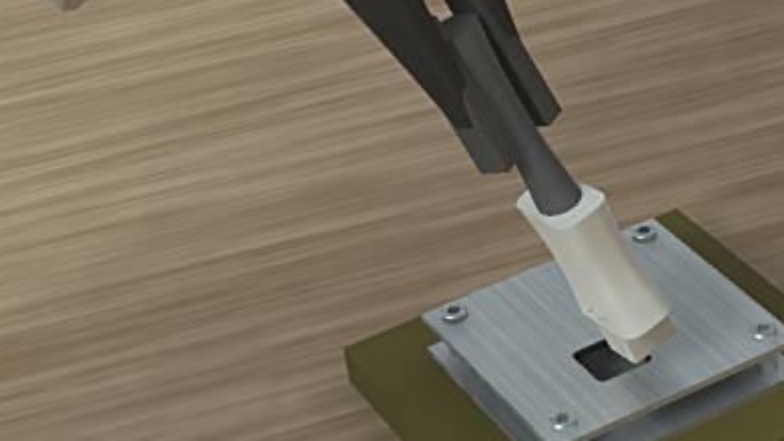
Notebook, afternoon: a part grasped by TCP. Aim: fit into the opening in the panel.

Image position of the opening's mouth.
(611, 357)
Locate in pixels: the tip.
(645, 340)
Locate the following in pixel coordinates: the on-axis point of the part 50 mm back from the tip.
(532, 155)
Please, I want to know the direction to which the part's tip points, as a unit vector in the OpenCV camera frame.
[0.46, 0.81, 0.36]
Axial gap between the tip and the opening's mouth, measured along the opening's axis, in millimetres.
5.6 mm
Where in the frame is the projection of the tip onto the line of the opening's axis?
(608, 335)
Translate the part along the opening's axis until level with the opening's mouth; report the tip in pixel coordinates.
(647, 362)
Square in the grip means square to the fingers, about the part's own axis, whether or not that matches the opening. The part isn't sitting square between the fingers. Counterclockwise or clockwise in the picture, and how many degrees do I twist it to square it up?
Counterclockwise, 24.5°
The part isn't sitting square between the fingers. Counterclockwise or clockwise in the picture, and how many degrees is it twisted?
Clockwise, 24.5°
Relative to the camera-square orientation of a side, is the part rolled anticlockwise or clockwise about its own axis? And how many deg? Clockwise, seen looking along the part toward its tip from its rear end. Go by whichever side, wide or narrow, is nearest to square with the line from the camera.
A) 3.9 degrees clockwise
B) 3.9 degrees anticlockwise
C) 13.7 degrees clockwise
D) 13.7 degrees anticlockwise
D
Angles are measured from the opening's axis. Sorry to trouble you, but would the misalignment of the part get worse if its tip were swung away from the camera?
No
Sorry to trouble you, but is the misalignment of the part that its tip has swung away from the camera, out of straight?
No
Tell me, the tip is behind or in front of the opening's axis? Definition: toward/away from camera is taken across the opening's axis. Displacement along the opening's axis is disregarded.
In front
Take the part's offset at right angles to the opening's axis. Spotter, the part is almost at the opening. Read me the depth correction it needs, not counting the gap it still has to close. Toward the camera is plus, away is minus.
-3.7 mm
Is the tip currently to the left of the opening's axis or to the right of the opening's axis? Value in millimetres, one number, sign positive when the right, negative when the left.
7.5
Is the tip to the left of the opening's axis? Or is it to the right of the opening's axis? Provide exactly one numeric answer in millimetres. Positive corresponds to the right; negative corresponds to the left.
7.5
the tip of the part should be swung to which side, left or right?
left
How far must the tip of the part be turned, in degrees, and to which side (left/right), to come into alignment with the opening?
21.3 degrees, left
